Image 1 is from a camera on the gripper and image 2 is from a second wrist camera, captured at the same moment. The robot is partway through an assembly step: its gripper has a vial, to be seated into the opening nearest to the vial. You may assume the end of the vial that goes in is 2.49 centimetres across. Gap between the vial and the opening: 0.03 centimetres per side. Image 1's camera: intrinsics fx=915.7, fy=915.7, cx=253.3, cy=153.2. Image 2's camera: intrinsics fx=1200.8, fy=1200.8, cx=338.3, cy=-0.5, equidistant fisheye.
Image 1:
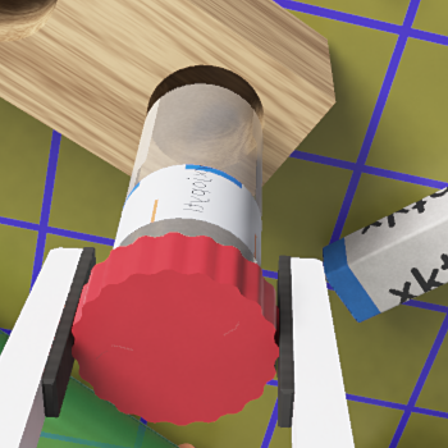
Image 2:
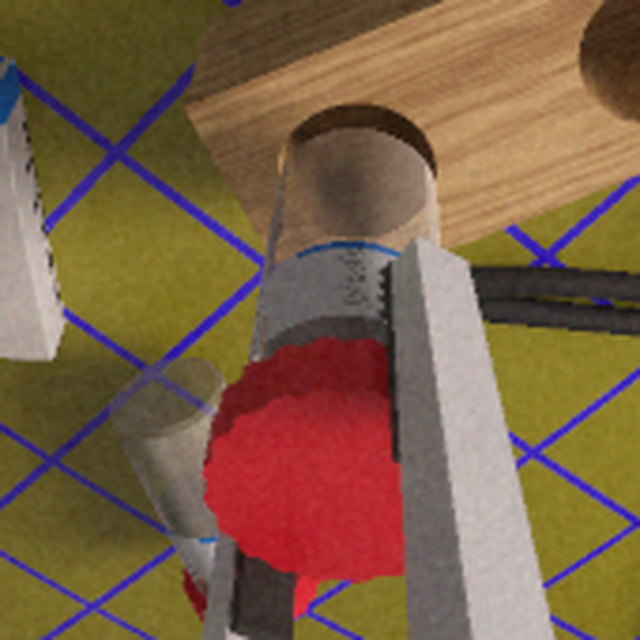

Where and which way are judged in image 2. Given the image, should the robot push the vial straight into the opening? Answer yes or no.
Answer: Yes. It's lined up and straight, so guide it straight in.
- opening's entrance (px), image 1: (205, 119)
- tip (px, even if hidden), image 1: (203, 134)
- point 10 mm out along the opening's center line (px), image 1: (202, 141)
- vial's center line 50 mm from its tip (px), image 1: (183, 289)
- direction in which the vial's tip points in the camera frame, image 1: [0.02, -0.52, 0.85]
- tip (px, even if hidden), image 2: (356, 195)
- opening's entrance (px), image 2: (357, 173)
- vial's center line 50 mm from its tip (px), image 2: (346, 409)
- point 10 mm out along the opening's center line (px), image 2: (357, 206)
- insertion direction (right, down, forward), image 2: [0.01, -0.39, 0.92]
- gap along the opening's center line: 6.9 mm
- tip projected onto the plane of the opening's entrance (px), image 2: (356, 172)
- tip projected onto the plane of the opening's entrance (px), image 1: (205, 119)
